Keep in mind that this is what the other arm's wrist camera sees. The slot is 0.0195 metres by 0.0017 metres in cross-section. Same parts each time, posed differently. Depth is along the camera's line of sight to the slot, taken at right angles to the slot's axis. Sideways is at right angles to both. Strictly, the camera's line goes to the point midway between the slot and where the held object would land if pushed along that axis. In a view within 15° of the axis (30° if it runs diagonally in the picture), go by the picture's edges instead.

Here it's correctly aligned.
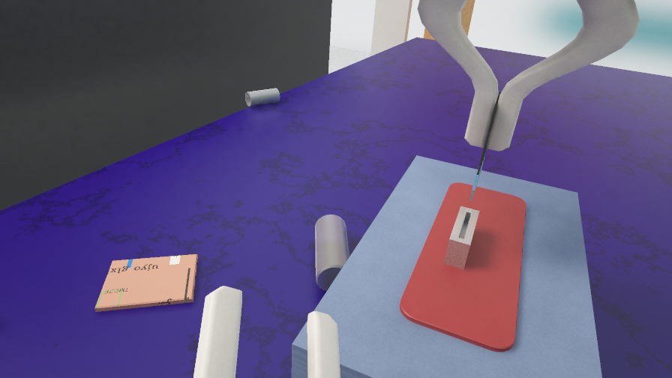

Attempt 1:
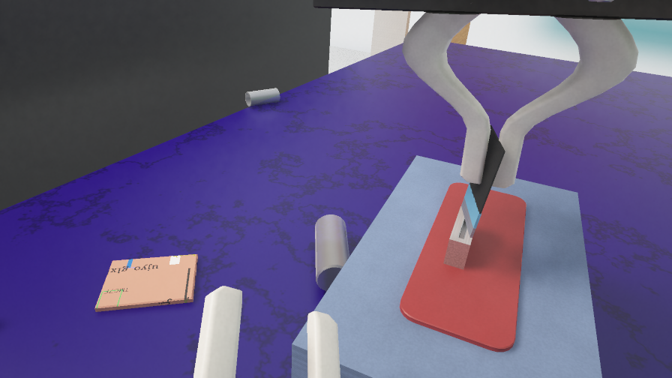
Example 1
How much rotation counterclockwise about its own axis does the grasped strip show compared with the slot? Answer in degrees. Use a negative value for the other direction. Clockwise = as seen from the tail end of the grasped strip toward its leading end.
+19
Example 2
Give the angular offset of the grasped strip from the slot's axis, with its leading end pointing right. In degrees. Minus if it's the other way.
-4
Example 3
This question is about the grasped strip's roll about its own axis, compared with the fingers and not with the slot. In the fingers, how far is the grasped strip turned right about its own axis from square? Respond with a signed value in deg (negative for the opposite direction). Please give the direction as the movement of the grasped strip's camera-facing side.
+18
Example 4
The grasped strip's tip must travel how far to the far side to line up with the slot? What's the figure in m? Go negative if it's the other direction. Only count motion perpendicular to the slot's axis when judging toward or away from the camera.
+0.0086
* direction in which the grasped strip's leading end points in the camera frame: [-0.12, 0.83, 0.55]

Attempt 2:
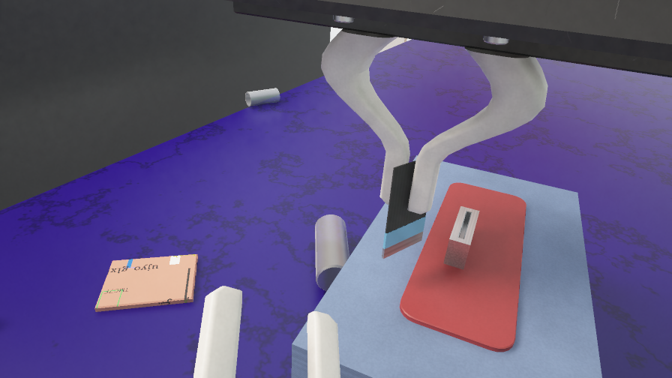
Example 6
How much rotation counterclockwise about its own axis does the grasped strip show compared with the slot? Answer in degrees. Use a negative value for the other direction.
-28
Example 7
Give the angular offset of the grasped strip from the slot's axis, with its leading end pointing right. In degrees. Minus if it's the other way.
+1
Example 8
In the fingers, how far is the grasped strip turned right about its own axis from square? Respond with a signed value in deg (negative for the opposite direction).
-27
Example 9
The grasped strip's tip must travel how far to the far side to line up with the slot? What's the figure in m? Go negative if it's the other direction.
+0.0248
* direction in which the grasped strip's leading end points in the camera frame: [-0.05, 0.88, 0.48]

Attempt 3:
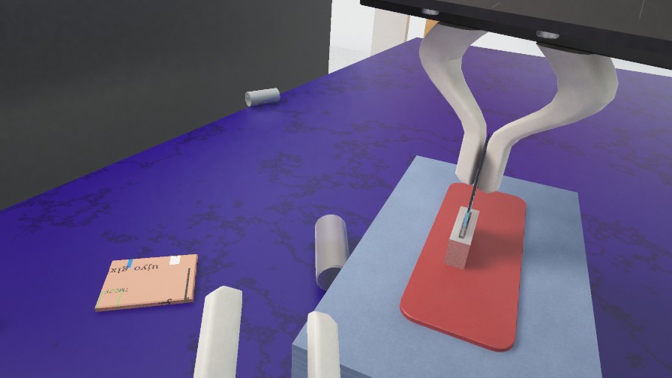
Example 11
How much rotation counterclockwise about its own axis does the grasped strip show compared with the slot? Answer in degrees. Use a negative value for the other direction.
0
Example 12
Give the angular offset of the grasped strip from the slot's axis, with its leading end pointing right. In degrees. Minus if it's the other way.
0
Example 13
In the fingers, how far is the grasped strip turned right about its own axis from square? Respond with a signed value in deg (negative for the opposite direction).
+24
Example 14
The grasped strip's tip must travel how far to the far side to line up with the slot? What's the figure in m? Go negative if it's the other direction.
-0.0004
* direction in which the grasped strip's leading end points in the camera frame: [-0.06, 0.86, 0.50]

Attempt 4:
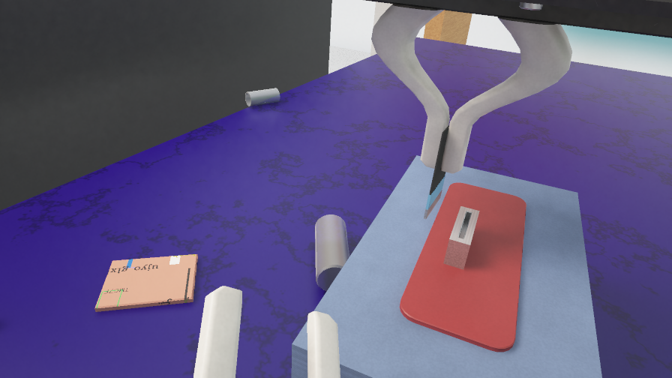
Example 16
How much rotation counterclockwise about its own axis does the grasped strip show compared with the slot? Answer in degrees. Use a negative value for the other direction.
-5
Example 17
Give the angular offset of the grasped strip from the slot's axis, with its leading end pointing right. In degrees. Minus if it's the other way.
0
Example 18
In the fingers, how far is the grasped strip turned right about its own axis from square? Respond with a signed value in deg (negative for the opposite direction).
0
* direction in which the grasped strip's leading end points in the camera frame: [-0.08, 0.87, 0.48]

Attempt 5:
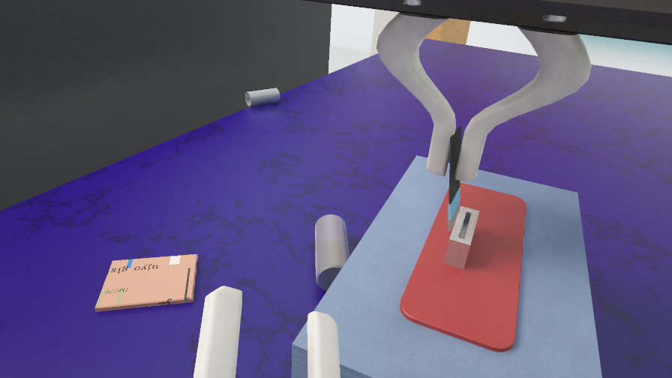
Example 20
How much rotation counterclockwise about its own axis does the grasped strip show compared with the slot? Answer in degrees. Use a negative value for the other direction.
-1
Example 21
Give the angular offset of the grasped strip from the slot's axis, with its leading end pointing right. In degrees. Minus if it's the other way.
+11
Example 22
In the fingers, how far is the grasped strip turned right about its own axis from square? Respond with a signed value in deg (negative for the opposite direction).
-2
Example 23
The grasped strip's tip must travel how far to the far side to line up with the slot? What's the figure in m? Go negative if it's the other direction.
+0.0055
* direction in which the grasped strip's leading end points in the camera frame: [0.07, 0.94, 0.34]

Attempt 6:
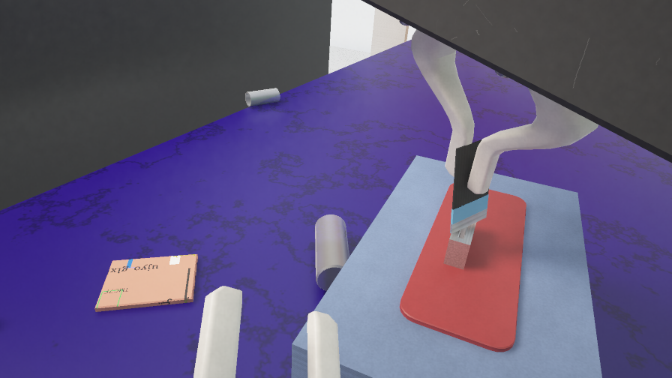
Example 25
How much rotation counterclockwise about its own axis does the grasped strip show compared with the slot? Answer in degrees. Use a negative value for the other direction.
-33
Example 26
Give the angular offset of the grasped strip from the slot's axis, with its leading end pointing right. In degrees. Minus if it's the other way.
+8
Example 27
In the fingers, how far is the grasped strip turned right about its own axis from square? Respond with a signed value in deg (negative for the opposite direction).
0
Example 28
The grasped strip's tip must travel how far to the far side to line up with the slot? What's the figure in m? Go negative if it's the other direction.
+0.0013
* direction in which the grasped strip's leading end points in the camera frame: [0.06, 0.89, 0.45]

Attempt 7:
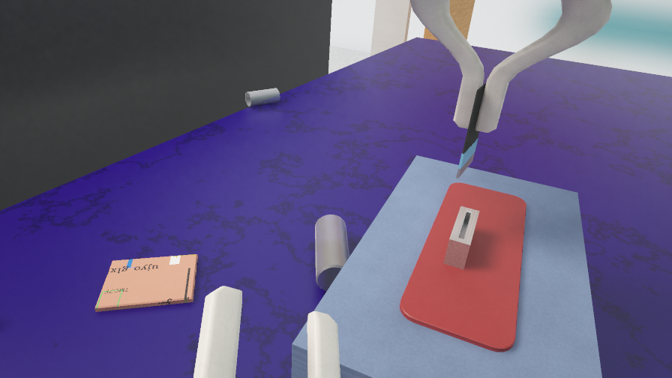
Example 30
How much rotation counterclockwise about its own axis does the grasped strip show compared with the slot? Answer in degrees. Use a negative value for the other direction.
-8
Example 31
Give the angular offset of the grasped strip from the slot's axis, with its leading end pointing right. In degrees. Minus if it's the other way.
0
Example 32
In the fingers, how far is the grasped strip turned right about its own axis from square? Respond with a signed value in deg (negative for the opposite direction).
-8
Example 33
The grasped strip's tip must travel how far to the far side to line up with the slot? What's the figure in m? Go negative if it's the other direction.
-0.0110
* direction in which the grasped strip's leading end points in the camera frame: [-0.06, 0.86, 0.50]
